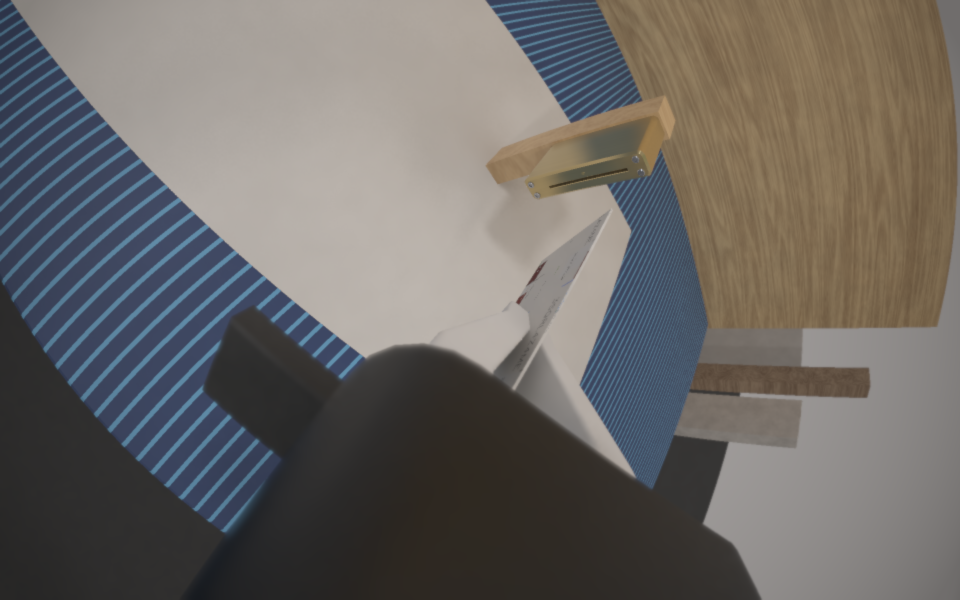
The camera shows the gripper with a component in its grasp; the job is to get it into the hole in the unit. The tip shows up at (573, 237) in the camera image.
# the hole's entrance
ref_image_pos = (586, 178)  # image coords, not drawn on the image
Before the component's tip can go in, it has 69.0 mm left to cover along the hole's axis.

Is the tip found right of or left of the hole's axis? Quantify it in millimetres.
Right, 9.4 mm
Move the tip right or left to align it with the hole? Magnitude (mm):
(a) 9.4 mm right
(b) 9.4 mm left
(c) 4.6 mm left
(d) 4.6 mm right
b
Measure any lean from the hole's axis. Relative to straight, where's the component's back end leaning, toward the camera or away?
It's leaning away from the camera.
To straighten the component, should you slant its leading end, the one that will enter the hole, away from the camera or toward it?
away
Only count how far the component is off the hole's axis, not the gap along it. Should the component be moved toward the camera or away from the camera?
away from the camera
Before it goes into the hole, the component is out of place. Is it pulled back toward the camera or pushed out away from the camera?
Pulled back
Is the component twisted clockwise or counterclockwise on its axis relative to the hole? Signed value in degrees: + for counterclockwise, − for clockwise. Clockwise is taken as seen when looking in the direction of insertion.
26
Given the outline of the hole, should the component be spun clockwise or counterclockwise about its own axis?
Clockwise
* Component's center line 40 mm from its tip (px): (533, 305)
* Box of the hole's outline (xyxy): [549, 168, 627, 188]
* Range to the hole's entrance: 24.0 cm
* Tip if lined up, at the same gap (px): (540, 254)
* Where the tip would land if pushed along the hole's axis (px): (615, 160)
